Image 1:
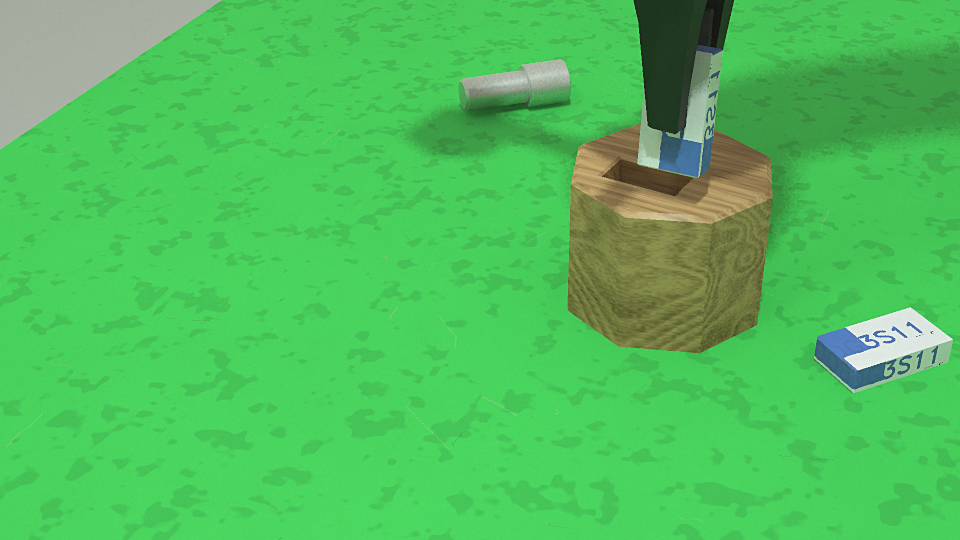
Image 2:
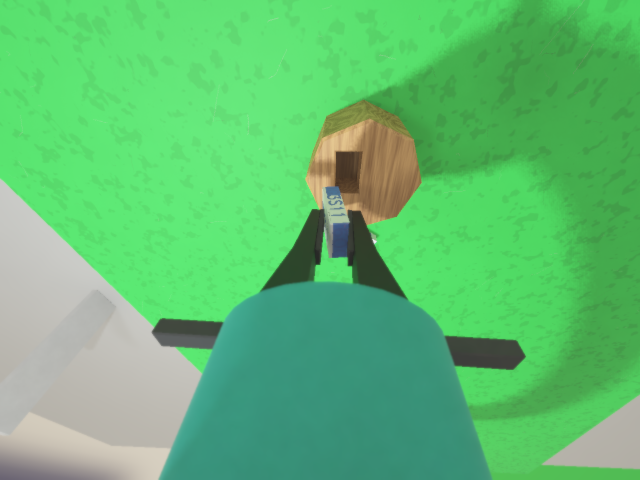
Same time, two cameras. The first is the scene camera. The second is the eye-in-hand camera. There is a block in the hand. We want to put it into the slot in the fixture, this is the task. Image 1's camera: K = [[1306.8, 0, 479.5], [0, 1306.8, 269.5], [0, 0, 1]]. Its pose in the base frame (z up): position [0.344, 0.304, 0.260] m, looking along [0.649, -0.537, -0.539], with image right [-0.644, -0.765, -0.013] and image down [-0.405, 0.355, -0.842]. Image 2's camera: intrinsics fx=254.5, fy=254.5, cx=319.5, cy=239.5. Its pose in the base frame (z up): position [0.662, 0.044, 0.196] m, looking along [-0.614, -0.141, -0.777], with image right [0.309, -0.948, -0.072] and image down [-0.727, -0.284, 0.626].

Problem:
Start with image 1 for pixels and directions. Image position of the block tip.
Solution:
(673, 168)
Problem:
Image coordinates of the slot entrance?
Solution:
(646, 175)
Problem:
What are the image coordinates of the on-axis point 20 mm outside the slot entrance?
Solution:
(650, 120)
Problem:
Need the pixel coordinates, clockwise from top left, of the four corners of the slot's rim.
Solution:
(600, 175), (621, 157), (692, 175), (674, 194)
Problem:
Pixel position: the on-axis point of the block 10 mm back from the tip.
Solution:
(676, 138)
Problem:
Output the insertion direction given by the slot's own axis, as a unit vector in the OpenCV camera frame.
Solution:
[0.01, 0.84, 0.54]
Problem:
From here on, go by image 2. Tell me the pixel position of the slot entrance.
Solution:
(347, 174)
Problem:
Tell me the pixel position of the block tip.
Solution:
(329, 202)
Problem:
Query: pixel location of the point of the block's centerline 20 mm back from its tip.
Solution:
(333, 220)
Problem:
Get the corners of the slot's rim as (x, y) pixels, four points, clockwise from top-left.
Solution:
(336, 151), (362, 152), (358, 194), (334, 193)
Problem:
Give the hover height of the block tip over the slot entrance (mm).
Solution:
10.9
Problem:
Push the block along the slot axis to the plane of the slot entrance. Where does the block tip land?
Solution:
(330, 193)
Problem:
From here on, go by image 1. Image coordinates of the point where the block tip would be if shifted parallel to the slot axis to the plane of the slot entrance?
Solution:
(670, 198)
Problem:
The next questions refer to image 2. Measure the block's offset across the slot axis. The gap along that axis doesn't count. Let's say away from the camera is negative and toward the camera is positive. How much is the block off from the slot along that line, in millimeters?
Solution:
-13.1 mm
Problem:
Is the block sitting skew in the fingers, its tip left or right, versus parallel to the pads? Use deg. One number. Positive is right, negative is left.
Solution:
-9
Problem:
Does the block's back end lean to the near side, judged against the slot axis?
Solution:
yes
